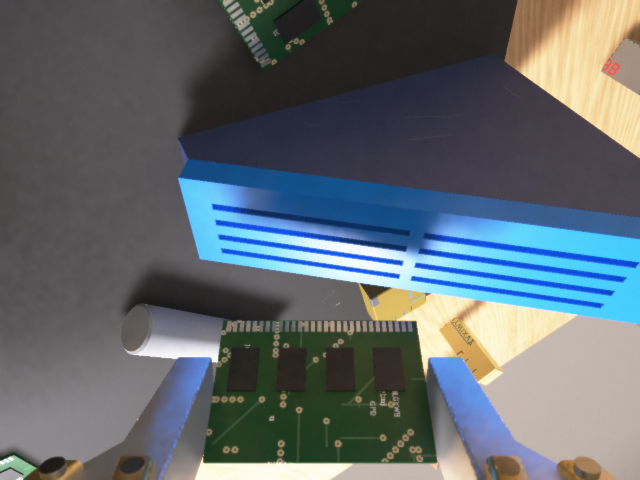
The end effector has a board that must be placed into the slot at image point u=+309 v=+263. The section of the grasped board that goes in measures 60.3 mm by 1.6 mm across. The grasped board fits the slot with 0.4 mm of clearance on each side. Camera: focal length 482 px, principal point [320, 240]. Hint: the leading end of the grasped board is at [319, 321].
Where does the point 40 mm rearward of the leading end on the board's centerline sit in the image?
[319, 455]
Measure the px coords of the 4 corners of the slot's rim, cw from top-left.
[221, 248], [399, 274], [398, 278], [222, 252]
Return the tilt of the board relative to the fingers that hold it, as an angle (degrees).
33°
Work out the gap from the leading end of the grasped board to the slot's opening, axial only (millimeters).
20 mm
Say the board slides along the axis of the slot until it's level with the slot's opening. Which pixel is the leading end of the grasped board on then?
[329, 270]
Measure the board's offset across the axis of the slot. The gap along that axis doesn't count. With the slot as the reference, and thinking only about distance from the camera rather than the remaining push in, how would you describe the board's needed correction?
Closer to the camera
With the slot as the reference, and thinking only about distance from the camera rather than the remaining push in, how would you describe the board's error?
Further from the camera than the target
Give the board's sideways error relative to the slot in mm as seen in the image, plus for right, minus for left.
+7 mm
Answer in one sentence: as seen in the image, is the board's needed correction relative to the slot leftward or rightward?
Its needed correction is leftward.
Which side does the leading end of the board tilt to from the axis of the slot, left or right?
Left
